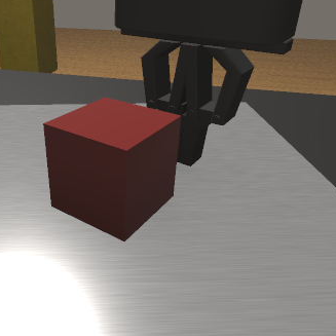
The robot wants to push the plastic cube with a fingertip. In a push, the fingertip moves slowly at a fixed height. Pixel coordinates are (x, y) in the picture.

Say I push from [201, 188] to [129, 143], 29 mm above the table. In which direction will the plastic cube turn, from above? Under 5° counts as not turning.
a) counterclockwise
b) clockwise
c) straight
a
